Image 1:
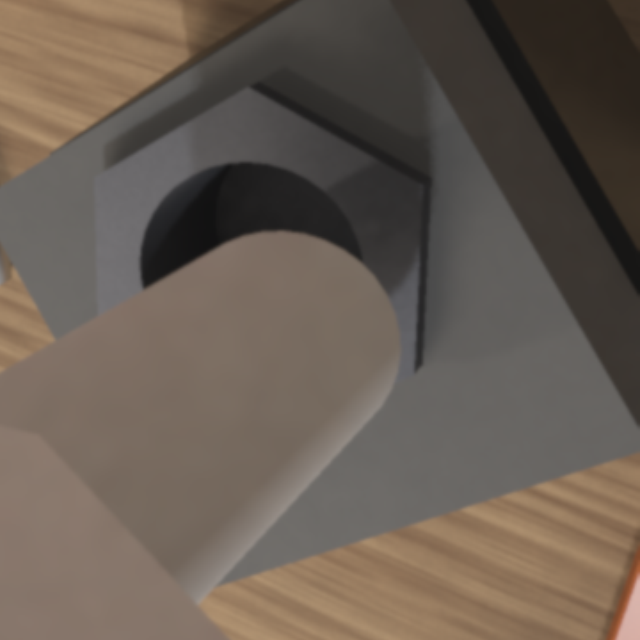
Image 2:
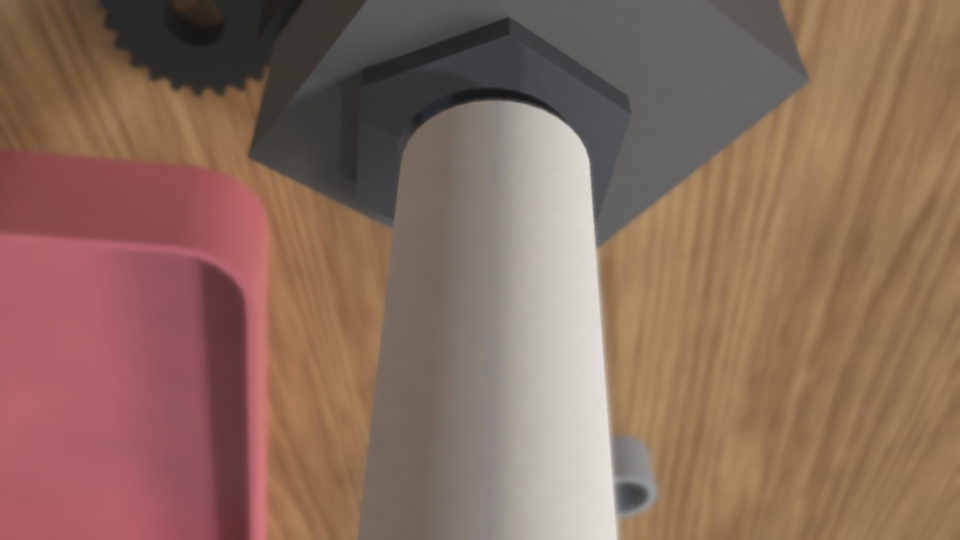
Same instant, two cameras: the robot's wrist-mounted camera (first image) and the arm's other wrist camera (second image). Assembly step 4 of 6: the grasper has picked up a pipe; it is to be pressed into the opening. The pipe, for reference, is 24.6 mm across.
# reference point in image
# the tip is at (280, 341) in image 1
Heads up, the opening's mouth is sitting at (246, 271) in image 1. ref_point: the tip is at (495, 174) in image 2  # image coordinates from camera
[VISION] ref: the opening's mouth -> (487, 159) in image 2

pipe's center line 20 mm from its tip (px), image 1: (216, 392)
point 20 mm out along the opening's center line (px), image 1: (184, 317)
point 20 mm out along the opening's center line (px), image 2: (488, 261)
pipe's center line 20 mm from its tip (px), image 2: (492, 294)
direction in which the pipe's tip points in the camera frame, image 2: [0.03, -0.76, 0.64]
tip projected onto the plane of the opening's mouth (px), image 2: (493, 112)
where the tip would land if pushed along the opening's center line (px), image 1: (314, 310)
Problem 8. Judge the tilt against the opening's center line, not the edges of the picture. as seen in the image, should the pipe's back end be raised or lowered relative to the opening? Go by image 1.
it should be lowered.
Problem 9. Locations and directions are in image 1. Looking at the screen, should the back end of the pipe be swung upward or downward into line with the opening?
downward
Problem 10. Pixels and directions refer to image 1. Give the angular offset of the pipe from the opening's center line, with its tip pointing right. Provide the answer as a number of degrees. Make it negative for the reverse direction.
0.5
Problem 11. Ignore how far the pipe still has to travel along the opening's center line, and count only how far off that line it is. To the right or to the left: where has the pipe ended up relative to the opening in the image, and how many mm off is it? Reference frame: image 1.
To the right, 8.4 mm
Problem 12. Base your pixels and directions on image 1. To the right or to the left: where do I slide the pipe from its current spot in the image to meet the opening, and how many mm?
To the left, 8.4 mm
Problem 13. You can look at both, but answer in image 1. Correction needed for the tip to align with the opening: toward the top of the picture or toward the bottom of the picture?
up
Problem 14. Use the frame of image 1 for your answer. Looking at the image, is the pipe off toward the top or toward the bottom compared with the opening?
It's off toward the bottom of the image.
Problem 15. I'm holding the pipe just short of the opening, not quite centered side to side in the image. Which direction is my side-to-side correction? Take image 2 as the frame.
Leftward.
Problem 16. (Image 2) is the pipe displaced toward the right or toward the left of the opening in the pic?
toward the right
